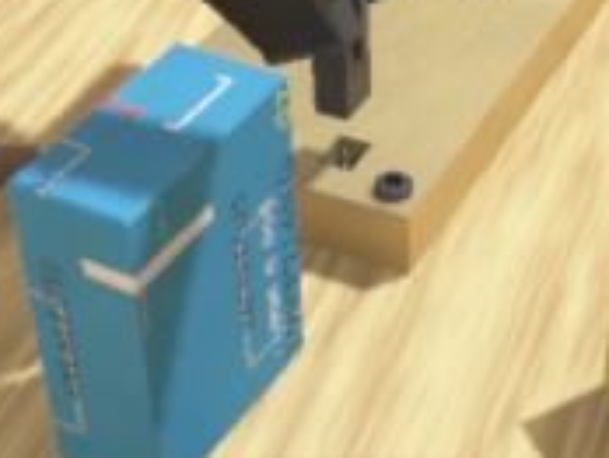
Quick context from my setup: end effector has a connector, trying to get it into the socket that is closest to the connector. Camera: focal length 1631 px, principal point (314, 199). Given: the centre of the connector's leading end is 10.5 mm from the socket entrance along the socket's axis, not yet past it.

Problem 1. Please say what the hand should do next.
It's lined up and straight, so slide it straight in.
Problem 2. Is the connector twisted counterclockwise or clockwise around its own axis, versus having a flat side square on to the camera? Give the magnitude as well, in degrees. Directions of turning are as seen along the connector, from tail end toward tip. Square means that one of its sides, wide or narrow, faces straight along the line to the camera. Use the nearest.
Unclear from this view: somewhere between 45° clockwise and 18° clockwise. I'd look again from closer, or from another side.
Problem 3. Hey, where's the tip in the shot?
(343, 104)
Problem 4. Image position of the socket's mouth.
(345, 153)
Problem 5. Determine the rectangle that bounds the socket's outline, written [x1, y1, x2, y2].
[316, 134, 373, 172]
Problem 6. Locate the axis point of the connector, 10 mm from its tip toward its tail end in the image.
(341, 56)
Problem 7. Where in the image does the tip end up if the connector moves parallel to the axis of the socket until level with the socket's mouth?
(344, 153)
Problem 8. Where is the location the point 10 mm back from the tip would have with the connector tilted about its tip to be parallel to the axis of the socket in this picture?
(341, 56)
